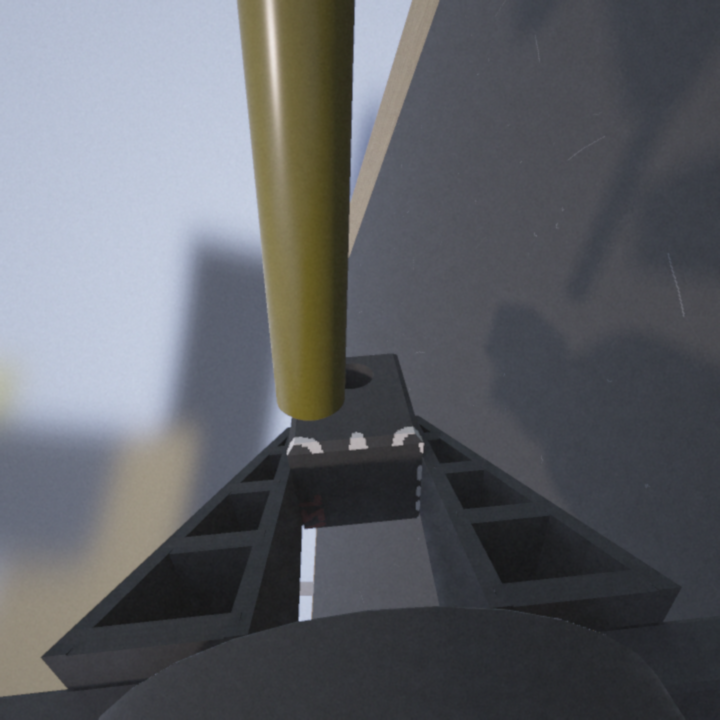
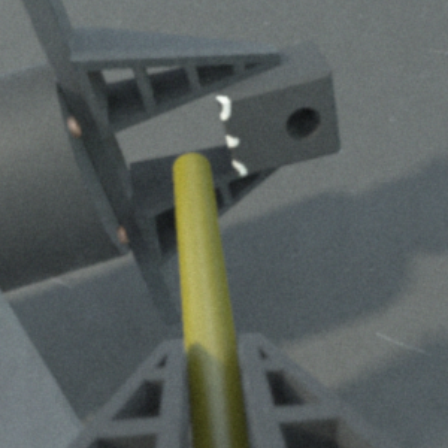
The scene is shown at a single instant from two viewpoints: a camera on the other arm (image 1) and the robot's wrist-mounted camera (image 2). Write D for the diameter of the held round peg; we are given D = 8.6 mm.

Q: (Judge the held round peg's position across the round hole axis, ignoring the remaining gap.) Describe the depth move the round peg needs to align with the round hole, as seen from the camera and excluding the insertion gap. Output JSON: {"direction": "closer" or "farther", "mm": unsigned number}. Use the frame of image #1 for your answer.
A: {"direction": "farther", "mm": 29}

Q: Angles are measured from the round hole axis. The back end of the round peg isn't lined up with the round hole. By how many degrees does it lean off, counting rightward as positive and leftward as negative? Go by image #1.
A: +6°

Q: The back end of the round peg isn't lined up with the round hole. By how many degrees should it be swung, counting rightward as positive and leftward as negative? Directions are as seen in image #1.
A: -6°

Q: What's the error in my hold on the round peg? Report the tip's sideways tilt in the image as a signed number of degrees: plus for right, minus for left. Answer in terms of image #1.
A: -6°

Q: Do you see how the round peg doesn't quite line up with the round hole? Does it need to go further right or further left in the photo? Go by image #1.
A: It needs to go further right.

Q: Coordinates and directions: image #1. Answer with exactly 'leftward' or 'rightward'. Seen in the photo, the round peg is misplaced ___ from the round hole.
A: leftward

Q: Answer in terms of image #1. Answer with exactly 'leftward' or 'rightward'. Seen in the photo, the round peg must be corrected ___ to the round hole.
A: rightward
